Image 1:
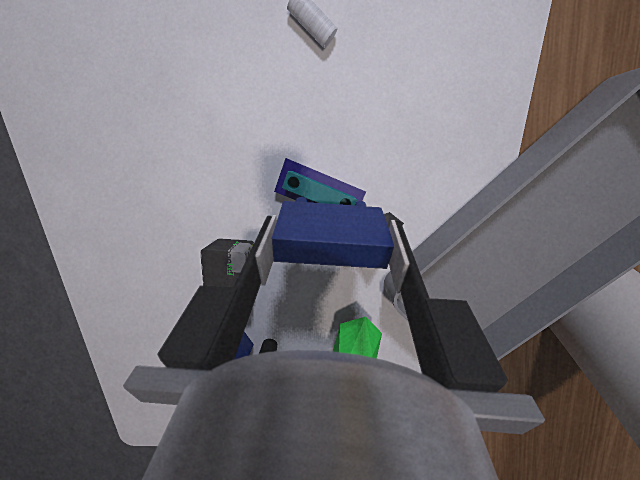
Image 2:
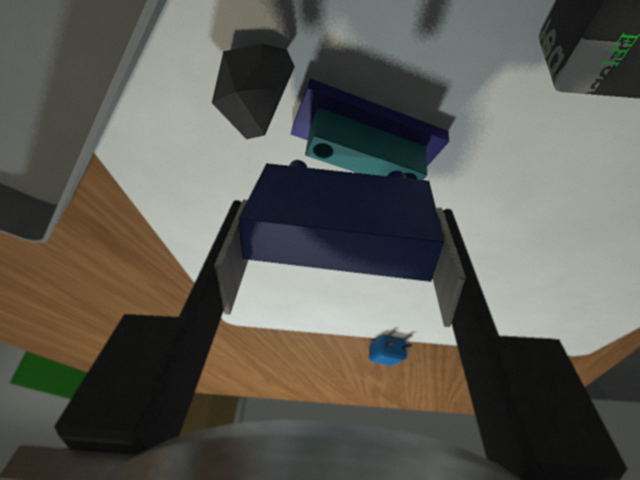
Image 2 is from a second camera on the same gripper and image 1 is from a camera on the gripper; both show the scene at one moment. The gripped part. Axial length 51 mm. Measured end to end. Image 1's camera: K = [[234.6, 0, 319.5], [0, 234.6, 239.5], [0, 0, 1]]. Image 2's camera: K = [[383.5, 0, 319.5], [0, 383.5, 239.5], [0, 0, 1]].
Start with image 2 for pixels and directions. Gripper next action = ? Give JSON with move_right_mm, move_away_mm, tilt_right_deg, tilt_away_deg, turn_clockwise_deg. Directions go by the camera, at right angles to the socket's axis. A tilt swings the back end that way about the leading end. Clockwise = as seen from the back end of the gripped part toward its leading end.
{"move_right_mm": 7.8, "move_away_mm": 5.3, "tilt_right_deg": 0, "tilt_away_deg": 21, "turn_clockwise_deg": 18}
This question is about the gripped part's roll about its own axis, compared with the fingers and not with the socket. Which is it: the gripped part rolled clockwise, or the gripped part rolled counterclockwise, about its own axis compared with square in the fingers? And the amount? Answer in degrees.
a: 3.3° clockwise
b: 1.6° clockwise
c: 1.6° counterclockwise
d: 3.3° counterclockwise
a
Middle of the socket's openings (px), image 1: (319, 193)
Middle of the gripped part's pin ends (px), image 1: (331, 203)
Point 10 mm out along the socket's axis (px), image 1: (319, 195)
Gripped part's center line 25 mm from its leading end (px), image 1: (331, 224)
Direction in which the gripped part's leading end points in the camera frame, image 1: [0.03, -0.62, 0.79]
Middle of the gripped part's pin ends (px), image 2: (346, 173)
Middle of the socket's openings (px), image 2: (366, 165)
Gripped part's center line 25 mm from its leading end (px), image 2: (343, 205)
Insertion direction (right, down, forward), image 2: [0.11, -0.84, 0.53]
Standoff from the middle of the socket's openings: 9.7 mm
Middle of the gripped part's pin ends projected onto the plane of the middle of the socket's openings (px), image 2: (348, 155)
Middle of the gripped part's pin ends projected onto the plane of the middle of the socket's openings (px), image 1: (330, 201)
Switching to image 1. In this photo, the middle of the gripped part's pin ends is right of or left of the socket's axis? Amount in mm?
7.7 mm right
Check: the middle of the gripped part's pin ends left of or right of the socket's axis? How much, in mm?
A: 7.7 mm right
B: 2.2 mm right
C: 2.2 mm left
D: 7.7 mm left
A
